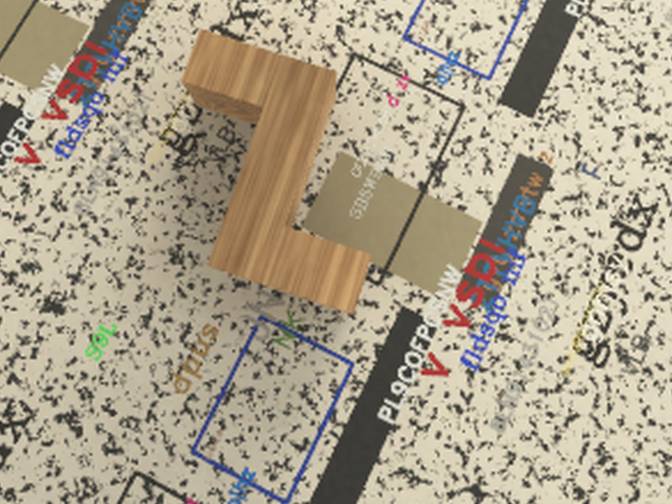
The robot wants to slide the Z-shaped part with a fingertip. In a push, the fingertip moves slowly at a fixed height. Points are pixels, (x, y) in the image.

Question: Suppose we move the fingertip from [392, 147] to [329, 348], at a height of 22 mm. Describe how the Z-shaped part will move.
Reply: It slides, and turns clockwise by about 30° (seen from above).
